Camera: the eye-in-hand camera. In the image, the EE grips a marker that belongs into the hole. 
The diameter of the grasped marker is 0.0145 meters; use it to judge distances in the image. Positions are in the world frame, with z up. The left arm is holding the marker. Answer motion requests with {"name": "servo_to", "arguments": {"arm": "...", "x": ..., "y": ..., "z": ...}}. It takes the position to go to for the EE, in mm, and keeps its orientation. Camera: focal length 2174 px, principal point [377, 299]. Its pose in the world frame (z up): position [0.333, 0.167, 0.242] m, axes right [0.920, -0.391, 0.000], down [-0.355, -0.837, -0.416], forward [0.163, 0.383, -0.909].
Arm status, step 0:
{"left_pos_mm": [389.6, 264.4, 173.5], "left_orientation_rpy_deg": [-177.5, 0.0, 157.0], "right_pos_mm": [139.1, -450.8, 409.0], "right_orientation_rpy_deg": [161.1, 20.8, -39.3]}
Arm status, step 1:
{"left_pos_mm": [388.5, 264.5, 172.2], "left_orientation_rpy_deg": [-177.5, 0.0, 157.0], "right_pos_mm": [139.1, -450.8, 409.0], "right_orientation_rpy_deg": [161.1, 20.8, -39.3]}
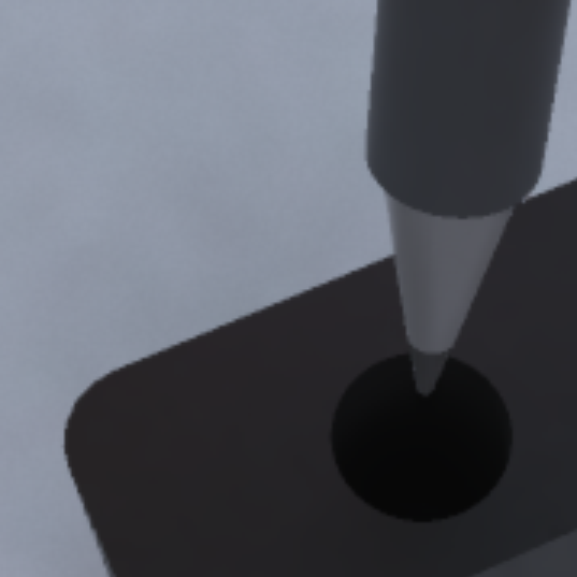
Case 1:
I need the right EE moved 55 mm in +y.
{"name": "servo_to", "arguments": {"arm": "right", "x": 139.1, "y": -395.8, "z": 409.0}}

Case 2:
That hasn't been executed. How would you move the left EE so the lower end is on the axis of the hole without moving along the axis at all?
{"name": "servo_to", "arguments": {"arm": "left", "x": 388.3, "y": 264.3, "z": 172.2}}
